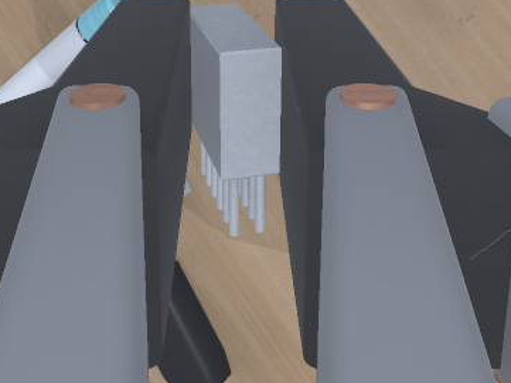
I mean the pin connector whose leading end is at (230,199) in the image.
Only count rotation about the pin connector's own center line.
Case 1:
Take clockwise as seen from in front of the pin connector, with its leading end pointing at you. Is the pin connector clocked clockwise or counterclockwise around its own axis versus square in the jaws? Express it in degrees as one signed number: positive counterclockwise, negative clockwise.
-14
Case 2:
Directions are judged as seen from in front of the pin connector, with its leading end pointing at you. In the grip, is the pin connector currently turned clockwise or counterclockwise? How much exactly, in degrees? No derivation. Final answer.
14° clockwise
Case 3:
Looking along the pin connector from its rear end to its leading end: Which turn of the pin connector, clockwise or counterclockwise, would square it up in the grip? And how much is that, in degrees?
14° clockwise
